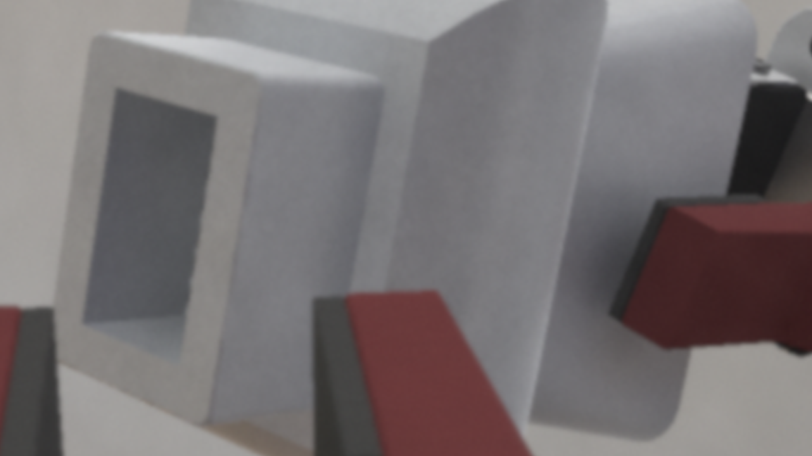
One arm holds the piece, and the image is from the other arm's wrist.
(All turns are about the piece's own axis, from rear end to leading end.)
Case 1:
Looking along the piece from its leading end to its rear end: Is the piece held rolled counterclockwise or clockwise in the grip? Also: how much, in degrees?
counterclockwise, 12°
